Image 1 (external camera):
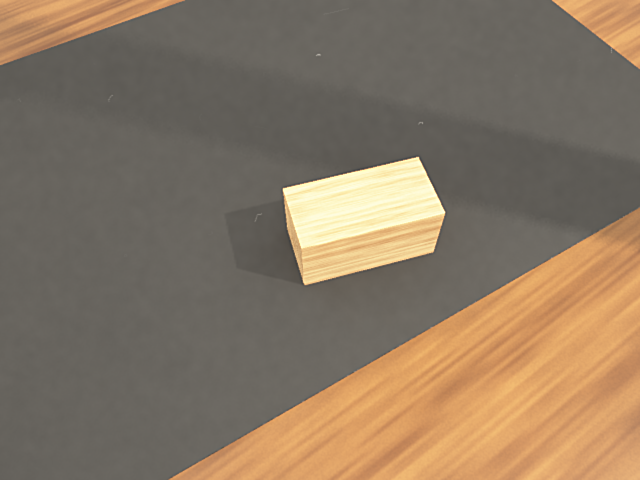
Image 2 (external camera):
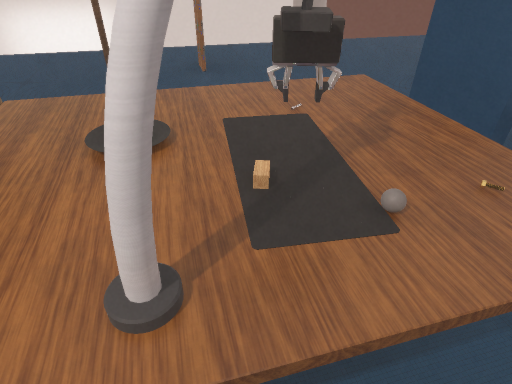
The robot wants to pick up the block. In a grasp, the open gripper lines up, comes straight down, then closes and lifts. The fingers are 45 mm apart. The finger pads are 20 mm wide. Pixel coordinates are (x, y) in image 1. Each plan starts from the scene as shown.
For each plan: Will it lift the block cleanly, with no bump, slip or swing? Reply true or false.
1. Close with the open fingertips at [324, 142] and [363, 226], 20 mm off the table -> false
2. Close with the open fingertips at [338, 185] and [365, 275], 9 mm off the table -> true
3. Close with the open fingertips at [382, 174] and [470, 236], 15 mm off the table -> false
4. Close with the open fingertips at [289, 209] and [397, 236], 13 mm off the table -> false
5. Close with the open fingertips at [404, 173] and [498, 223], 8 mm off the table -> false
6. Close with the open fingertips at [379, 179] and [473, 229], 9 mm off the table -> false
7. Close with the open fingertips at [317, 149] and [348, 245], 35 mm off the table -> false
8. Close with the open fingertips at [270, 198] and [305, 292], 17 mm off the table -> true
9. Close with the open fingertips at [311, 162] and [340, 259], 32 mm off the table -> false
